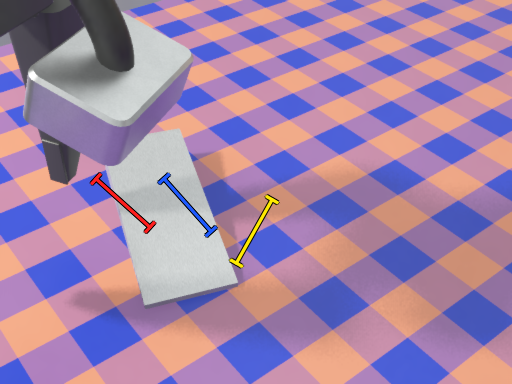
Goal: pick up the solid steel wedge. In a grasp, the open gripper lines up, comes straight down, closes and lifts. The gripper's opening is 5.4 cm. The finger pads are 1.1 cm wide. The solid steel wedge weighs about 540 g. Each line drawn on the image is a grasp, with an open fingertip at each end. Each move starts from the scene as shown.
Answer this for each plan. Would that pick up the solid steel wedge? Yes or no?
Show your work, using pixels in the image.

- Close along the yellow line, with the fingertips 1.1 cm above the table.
Open fingertips: (236, 263) and (272, 199)
Way in: clear.
Between the pads: nothing. They close 0.7 cm short of it.
Answer: No

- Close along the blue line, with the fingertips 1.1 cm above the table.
Open fingertips: (164, 178) and (211, 231)
Way in: a finger hits the solid steel wedge at (164, 163).
Answer: No
